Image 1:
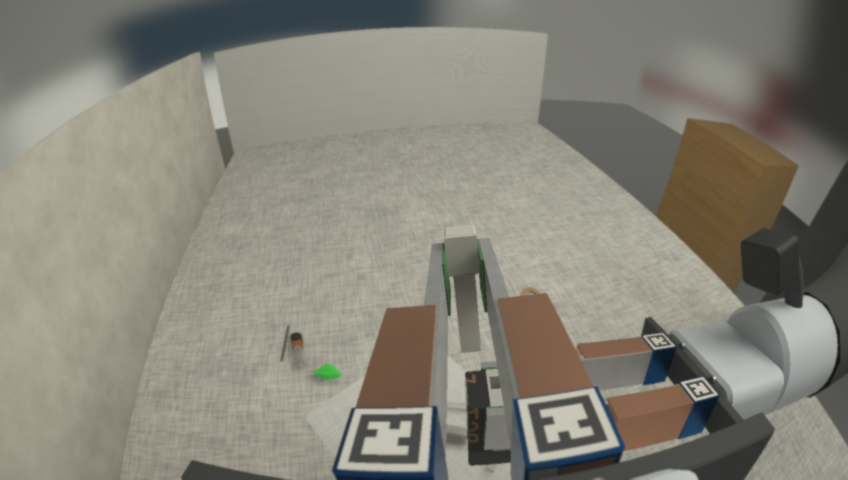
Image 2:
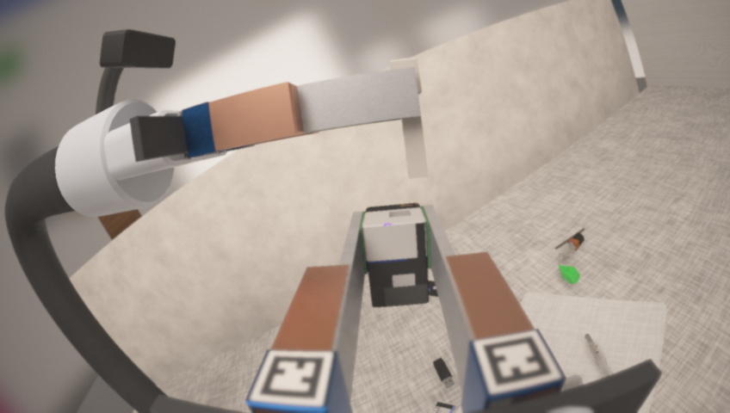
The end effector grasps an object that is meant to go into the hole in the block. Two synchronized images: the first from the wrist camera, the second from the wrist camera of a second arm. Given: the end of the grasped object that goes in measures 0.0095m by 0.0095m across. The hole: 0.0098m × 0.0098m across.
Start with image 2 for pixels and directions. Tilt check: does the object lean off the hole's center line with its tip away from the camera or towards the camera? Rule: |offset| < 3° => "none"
none
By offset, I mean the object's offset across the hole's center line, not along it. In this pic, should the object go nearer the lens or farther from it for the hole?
Nearer
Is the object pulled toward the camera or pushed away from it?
pushed
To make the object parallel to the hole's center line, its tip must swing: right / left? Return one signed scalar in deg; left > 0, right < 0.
2
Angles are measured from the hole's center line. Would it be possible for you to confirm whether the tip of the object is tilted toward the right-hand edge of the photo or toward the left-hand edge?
It is tilted toward the right-hand edge.
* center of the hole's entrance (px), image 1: (500, 381)
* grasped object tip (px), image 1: (470, 346)
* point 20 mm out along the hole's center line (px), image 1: (500, 347)
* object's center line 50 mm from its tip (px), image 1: (461, 249)
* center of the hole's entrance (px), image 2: (399, 213)
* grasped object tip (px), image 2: (418, 176)
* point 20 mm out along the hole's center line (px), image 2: (396, 171)
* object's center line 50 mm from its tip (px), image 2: (405, 78)
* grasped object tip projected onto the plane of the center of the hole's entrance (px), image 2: (419, 203)
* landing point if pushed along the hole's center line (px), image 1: (471, 369)
